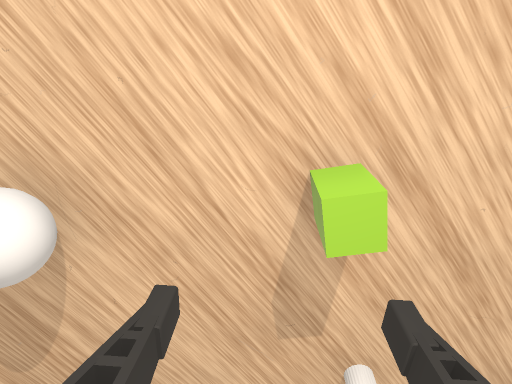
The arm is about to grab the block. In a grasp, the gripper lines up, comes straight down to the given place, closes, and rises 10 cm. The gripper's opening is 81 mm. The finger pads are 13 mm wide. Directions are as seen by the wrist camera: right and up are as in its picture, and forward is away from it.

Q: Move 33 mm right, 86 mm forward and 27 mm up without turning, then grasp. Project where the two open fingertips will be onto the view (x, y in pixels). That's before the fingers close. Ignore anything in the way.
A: [259, 215] and [378, 222]

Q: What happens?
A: It's held firmly, and lifts cleanly.

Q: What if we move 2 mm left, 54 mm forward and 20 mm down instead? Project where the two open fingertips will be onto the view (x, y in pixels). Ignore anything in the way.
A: [199, 301] and [339, 310]

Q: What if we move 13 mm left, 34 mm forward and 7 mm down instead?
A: [171, 290] and [329, 300]

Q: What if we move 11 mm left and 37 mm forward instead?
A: [177, 275] and [333, 284]
